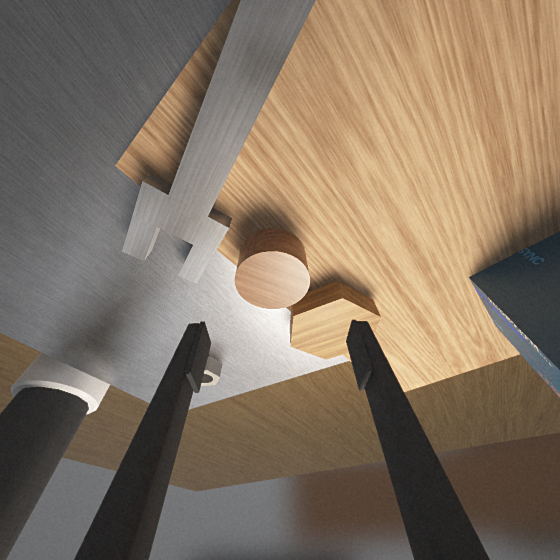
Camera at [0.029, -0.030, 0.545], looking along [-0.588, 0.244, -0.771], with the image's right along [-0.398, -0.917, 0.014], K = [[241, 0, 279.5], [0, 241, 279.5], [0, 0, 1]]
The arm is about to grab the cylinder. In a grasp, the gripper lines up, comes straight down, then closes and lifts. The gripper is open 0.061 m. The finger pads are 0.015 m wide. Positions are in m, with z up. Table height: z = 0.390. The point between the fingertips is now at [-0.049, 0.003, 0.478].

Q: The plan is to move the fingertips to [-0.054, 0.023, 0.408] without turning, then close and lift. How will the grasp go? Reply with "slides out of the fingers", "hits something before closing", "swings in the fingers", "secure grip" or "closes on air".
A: hits something before closing

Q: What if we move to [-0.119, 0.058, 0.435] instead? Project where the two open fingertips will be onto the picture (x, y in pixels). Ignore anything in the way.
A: [212, 358] and [288, 357]

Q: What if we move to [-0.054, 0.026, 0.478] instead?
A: [174, 351] and [304, 349]

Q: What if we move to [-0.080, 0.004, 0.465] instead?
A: [244, 347] and [354, 345]

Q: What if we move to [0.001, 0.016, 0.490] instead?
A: [64, 276] and [276, 274]

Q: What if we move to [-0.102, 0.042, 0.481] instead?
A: [204, 406] and [307, 404]

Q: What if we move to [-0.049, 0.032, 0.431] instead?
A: [185, 283] and [285, 282]

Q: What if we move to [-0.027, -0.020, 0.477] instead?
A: [230, 278] and [398, 276]

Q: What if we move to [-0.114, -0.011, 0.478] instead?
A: [294, 390] and [399, 388]
